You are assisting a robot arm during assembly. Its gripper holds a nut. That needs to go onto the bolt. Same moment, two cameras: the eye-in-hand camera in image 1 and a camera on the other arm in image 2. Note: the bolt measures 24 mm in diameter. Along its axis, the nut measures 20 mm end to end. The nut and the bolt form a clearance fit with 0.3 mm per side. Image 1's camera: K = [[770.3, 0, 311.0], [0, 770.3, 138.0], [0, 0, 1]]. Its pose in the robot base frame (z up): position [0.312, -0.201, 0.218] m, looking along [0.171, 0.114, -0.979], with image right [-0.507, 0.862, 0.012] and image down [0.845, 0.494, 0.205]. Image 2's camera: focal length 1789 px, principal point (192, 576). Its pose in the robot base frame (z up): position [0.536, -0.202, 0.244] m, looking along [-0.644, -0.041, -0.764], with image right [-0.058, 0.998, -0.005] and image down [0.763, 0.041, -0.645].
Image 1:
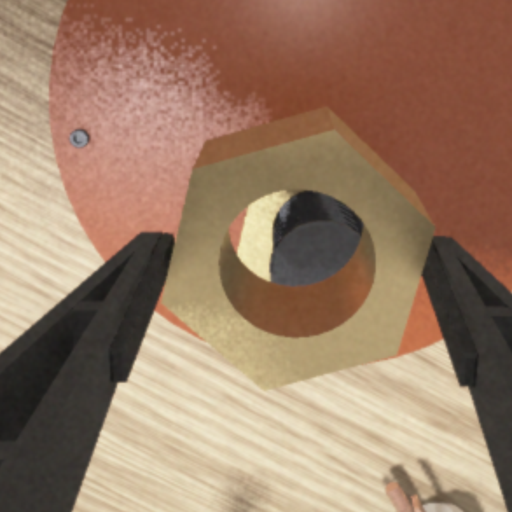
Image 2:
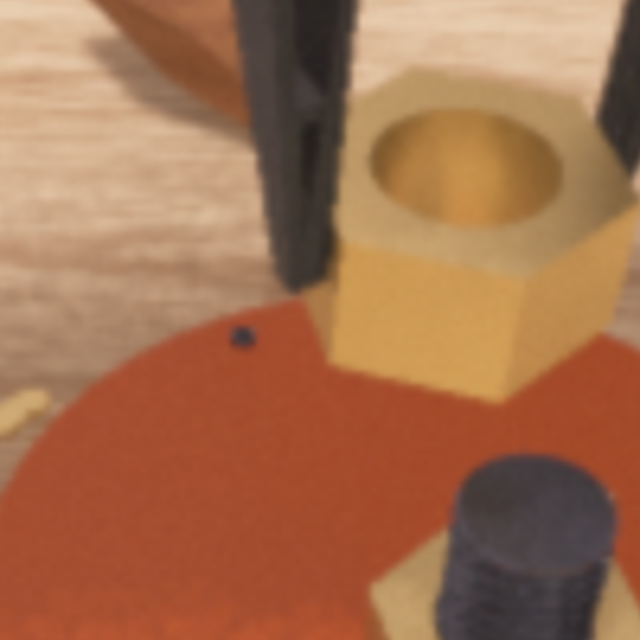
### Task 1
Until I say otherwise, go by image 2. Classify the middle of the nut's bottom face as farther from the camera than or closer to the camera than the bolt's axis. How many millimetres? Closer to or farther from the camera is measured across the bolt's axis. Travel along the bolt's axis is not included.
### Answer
Farther, 11.8 mm
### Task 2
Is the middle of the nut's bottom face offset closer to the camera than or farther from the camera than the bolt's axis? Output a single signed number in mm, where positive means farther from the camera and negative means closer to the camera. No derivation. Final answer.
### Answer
+11.8
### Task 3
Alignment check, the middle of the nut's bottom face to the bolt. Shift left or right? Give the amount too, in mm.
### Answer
Right, 17.2 mm
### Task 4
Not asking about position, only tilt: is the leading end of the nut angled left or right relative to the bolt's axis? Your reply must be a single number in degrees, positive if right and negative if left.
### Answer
-1
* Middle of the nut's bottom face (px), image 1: (295, 223)
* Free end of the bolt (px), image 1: (322, 271)
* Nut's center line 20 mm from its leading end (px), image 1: (297, 264)
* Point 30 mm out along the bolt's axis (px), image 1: (326, 333)
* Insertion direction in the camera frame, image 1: [-0.01, -0.21, 0.98]
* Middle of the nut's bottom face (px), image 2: (445, 290)
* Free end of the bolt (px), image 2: (537, 508)
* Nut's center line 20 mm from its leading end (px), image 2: (466, 168)
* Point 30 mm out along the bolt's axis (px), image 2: (570, 349)
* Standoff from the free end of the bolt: 26.7 mm
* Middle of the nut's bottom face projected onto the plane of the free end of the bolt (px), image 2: (426, 431)
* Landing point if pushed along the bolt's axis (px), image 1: (296, 184)
